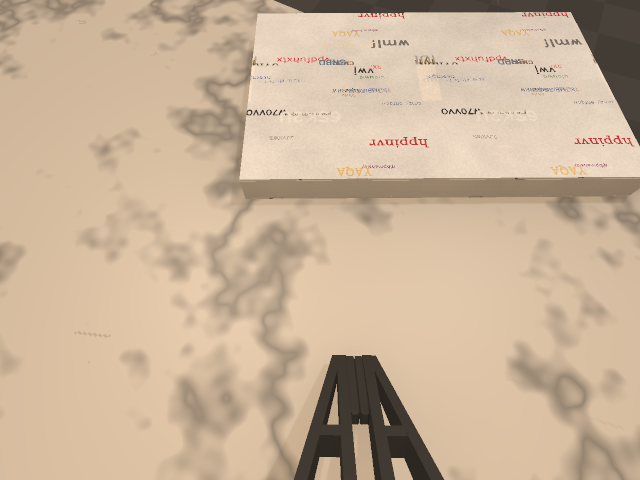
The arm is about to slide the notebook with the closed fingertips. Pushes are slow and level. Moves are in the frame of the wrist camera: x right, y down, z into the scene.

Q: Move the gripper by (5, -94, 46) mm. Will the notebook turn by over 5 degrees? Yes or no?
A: Yes
